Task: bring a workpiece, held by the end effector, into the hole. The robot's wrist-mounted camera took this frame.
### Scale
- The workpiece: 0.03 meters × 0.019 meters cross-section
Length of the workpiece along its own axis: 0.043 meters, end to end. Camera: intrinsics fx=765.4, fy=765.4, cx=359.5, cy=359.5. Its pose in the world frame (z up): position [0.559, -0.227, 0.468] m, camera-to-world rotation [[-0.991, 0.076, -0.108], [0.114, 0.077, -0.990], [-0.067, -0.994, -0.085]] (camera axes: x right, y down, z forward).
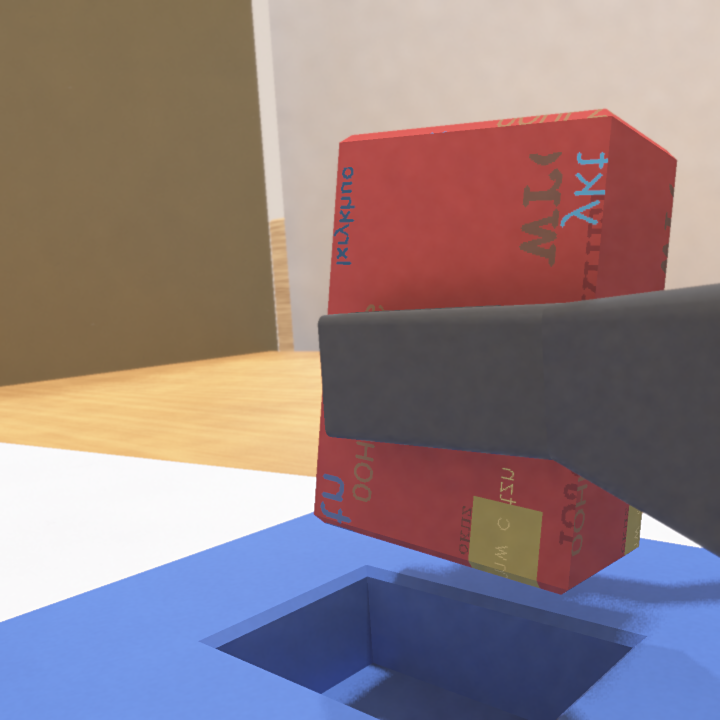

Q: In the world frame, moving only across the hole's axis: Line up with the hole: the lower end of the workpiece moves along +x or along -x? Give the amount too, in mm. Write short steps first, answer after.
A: Move right ≈ -6.8 mm, along [-0.98, 0.20, 0.00]
Move farther from the camera ≈ -5.0 mm, along [-0.20, -0.98, 0.00]
x: -6.8 × -0.98 + -5.0 × -0.2 = 7.7 mm
Answer: +x, 7.7 mm
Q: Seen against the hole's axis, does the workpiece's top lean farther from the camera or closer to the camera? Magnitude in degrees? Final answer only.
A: Farther, 2°
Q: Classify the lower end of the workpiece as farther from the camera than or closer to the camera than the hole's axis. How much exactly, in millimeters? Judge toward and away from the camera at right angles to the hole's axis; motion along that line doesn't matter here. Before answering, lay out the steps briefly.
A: Leading end at (472, 538), hole at (414, 638)
Gap along the axis ≈ 8.9 mm
Pushed straight in, it lands at (476, 616)
Its miss has a component of 20.2 px farther from the camera
Scale that way ≈ 4.06 px/mm
Offset = 20.2 / 4.06 = 5.0 mm
Answer: Farther, 5.0 mm
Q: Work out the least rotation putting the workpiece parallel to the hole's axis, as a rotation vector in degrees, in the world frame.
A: [0, 8, 0]
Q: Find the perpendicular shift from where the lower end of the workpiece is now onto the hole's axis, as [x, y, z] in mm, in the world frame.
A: [7.7, 3.5, 0.0]
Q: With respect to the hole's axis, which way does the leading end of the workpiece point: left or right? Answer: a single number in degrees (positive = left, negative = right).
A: 8
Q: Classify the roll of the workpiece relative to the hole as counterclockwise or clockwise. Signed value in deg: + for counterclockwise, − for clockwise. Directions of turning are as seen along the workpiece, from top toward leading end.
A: 4
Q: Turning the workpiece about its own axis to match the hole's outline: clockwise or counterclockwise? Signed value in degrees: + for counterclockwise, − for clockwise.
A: -4
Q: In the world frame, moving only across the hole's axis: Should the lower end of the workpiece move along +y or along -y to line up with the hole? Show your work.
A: Move right ≈ -6.8 mm, along [-0.98, 0.20, 0.00]
Move farther from the camera ≈ -5.0 mm, along [-0.20, -0.98, 0.00]
y: -6.8 × 0.2 + -5.0 × -0.98 = 3.5 mm
Answer: +y
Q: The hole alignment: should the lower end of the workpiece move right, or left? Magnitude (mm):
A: Left, 6.8 mm
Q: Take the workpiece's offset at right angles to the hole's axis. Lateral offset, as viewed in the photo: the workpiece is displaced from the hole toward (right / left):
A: Right
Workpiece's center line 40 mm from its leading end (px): (503, 170)
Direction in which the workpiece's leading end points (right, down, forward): [-0.07, 1.00, 0.07]
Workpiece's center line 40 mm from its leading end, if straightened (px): (451, 169)
